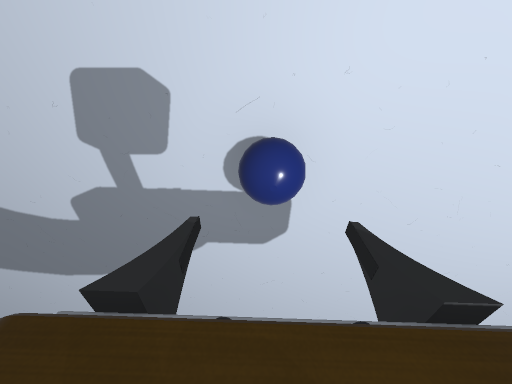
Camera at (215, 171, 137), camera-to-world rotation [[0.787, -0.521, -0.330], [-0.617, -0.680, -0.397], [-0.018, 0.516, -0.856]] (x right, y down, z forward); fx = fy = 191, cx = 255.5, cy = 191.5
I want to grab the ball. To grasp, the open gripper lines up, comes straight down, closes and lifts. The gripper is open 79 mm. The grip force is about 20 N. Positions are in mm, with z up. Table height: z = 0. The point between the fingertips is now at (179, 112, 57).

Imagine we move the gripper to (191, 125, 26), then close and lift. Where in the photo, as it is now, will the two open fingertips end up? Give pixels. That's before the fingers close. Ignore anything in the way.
(211, 168) and (336, 172)

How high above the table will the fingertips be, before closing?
26 mm

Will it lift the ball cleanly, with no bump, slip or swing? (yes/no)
yes

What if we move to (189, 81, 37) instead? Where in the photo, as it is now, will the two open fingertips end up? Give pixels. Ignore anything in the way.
(252, 224) and (368, 228)

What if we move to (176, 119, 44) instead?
(195, 202) and (328, 206)

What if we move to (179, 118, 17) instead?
(209, 179) and (321, 183)

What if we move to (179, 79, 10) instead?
(245, 209) and (342, 213)

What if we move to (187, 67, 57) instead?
(263, 260) and (390, 264)

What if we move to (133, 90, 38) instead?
(186, 252) and (291, 256)
